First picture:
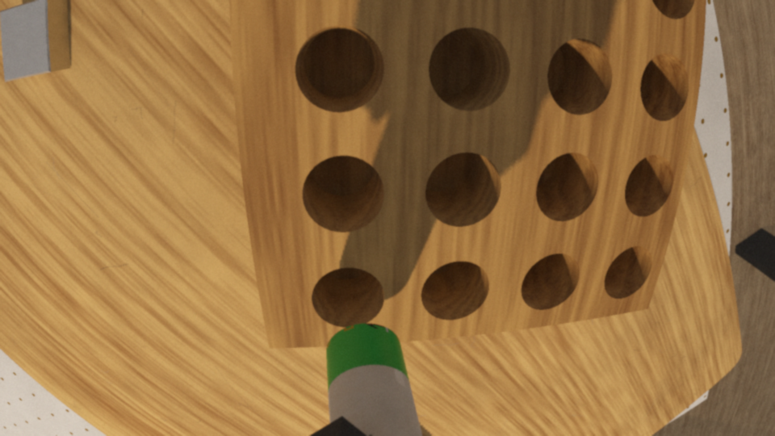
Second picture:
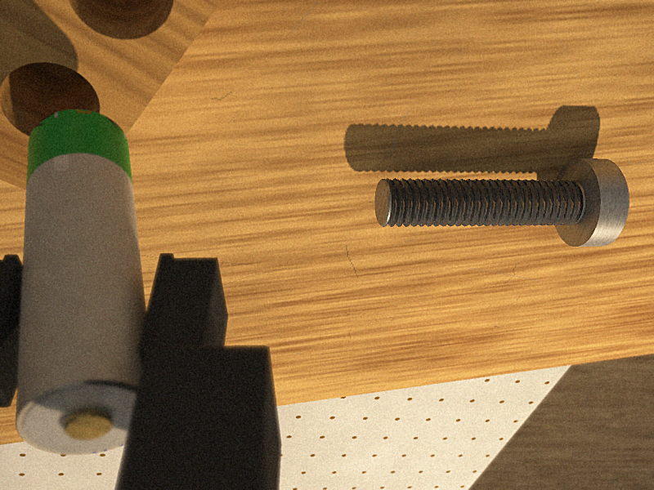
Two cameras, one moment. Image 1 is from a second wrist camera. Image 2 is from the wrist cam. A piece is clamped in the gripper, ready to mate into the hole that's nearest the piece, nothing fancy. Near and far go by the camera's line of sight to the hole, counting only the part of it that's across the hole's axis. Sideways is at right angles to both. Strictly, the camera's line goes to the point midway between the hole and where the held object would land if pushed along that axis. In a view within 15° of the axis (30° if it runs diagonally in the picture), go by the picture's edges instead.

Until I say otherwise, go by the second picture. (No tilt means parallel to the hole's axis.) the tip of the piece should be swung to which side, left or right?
right

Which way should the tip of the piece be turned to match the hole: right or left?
Right

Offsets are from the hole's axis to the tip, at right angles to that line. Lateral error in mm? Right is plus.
7.4 mm

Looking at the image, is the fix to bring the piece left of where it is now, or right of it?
The fix is to bring it left.
